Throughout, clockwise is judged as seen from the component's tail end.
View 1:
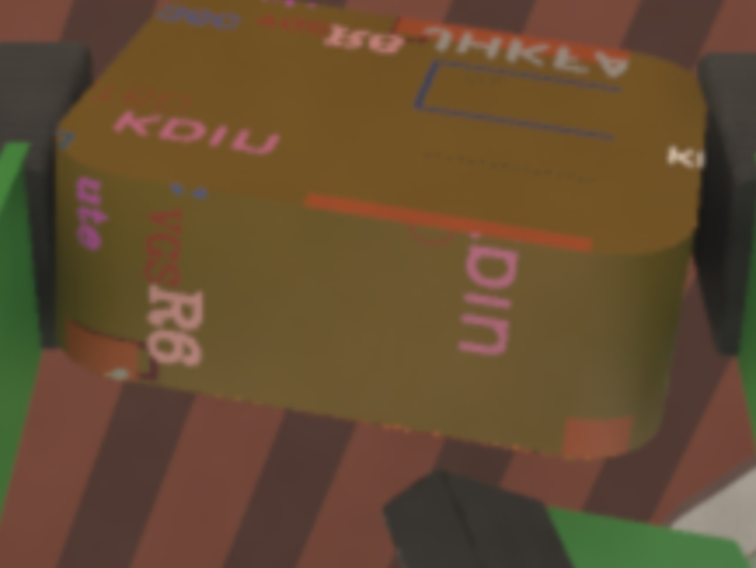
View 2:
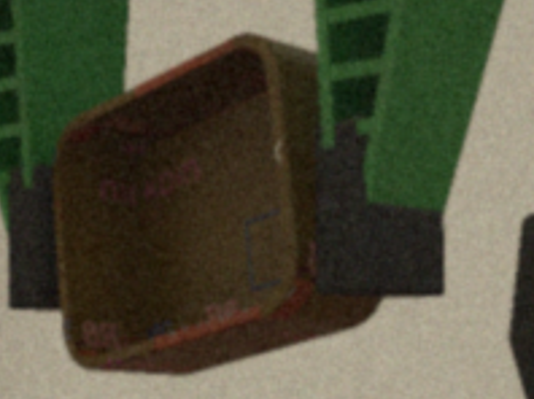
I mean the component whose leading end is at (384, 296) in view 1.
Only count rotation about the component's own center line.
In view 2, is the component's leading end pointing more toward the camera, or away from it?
toward
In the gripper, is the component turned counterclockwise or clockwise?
clockwise
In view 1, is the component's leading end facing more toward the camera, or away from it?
away
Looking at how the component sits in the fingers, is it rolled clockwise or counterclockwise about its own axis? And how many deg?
10° clockwise
